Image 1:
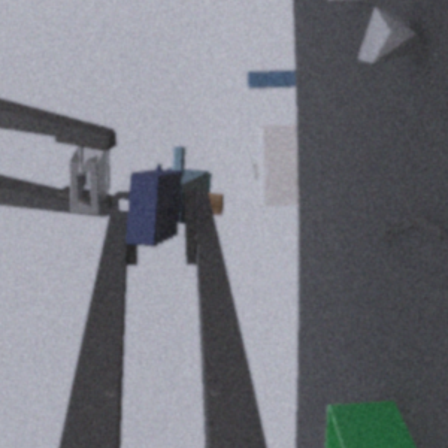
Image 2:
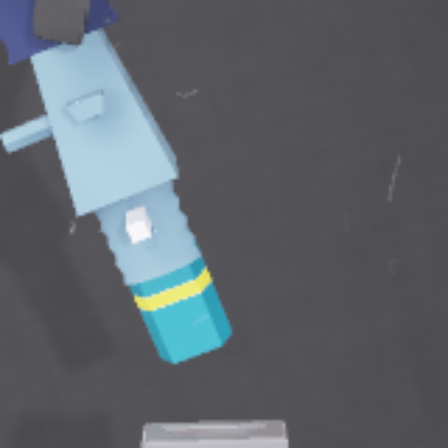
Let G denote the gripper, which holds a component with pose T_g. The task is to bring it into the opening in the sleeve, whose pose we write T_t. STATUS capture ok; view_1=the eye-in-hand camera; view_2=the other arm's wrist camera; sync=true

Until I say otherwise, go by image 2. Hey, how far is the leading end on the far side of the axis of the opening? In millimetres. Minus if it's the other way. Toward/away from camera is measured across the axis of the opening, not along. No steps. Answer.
39.0

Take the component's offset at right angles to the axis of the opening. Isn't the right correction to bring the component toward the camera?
Yes

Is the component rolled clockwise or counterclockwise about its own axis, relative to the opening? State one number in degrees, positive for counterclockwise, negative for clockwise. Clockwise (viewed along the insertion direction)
0.2

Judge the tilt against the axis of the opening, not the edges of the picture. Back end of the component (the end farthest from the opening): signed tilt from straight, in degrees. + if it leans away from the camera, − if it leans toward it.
-9.1°

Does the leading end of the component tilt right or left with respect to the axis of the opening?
right

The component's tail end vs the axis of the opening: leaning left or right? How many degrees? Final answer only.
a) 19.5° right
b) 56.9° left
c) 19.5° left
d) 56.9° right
c
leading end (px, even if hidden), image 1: (205, 190)
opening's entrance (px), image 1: (84, 188)
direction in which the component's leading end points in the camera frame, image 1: [0.26, -0.08, 0.96]
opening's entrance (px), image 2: (214, 430)
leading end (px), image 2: (197, 350)
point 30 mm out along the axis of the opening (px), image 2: (207, 191)
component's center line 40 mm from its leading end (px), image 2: (95, 109)
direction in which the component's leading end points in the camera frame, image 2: [0.37, 0.82, 0.44]
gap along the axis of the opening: 1.7 mm
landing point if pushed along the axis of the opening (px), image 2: (197, 362)
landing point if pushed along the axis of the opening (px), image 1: (205, 188)

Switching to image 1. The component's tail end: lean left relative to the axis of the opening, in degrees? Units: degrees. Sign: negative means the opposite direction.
13.6
